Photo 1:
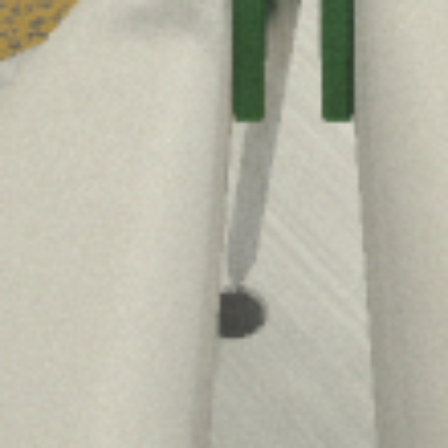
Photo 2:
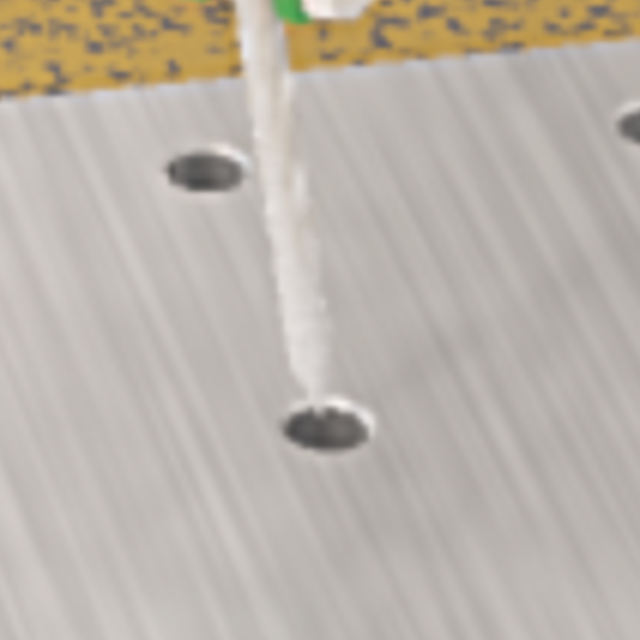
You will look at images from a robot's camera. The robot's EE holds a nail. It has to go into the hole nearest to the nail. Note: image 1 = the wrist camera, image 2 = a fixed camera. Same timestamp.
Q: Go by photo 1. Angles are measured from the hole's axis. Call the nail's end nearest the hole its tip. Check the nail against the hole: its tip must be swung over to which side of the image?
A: Right
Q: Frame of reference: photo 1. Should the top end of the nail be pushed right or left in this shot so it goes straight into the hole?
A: Left.
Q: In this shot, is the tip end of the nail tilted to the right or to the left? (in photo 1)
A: It's tilted to the left.
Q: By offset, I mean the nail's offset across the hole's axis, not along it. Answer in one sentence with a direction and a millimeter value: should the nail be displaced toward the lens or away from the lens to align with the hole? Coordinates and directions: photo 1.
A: It should be displaced 1.1 mm toward the lens.
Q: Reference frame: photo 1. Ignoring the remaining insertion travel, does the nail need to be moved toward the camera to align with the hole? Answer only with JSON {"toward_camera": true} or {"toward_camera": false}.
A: {"toward_camera": true}
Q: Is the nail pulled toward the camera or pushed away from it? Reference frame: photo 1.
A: pushed
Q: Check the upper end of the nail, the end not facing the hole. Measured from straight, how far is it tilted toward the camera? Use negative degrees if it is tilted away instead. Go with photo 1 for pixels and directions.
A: -5°
